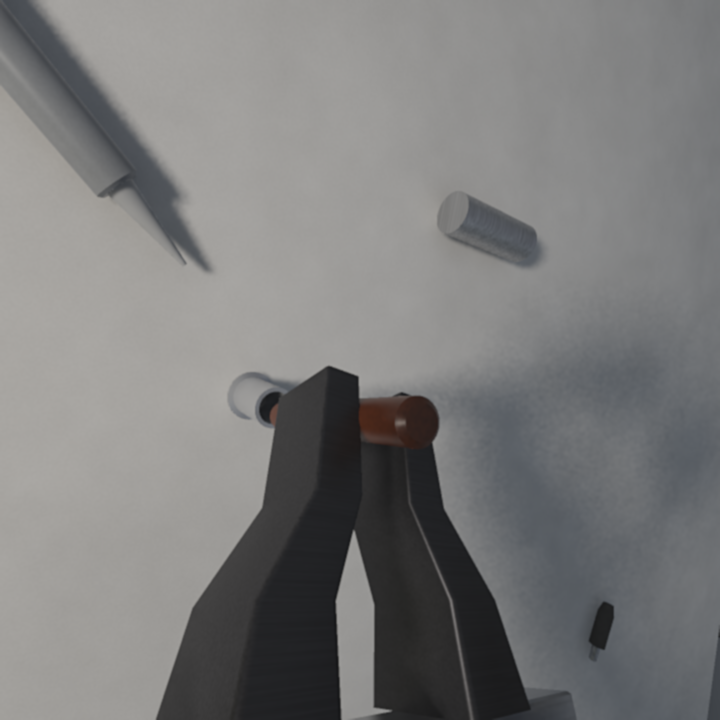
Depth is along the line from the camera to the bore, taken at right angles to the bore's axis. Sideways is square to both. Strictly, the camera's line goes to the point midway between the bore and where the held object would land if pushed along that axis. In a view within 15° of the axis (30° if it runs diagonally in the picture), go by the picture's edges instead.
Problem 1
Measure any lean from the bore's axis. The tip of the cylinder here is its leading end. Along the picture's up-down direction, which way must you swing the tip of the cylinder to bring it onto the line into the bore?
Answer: Upward

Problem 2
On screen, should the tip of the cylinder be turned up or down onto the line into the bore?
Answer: up

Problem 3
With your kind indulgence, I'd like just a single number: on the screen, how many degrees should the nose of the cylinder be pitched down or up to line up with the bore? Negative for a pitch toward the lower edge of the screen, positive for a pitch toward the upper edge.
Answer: +7°

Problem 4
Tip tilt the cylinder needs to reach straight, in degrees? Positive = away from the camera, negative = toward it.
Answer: -12°

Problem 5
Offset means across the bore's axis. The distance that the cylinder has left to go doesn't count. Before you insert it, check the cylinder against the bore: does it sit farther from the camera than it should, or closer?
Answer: Closer
